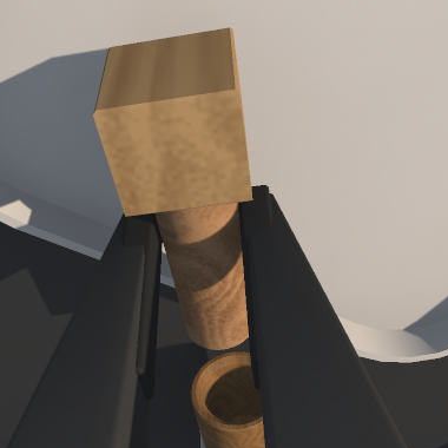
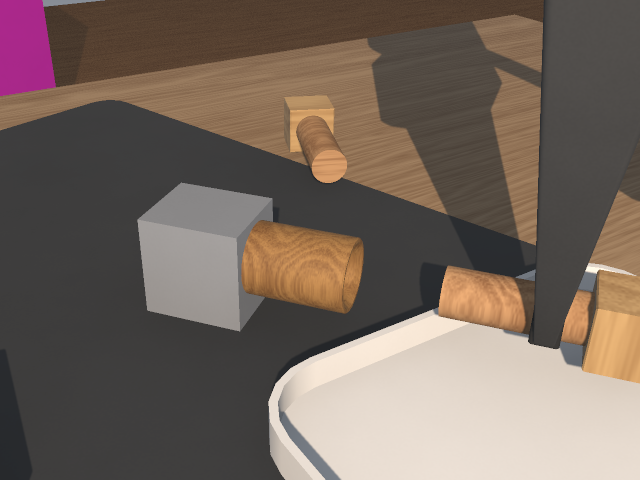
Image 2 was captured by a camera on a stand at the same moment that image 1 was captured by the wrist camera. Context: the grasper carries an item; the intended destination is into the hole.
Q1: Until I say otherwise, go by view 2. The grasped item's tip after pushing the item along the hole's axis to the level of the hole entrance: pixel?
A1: (353, 273)
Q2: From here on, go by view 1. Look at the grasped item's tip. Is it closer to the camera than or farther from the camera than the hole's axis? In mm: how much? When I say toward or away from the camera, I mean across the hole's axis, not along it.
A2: 1 mm closer
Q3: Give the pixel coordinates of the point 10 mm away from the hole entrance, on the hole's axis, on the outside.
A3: (231, 366)
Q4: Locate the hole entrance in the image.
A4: (236, 388)
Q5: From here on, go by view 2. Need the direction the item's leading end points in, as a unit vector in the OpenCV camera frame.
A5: [-0.95, -0.18, 0.26]
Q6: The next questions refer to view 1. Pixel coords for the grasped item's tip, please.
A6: (220, 321)
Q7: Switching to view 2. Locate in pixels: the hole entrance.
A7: (353, 275)
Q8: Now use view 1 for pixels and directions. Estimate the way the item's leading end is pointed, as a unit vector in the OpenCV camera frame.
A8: [0.17, 0.71, 0.69]
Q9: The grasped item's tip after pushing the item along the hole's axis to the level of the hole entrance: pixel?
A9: (234, 390)
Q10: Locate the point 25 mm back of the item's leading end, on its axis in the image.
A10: (204, 244)
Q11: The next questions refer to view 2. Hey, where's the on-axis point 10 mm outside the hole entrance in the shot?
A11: (383, 281)
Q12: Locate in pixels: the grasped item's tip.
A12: (443, 290)
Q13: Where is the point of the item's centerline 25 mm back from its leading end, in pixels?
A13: (526, 306)
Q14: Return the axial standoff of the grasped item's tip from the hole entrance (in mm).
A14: 29
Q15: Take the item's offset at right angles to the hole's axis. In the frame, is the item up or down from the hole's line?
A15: It's up from the line in the frame.
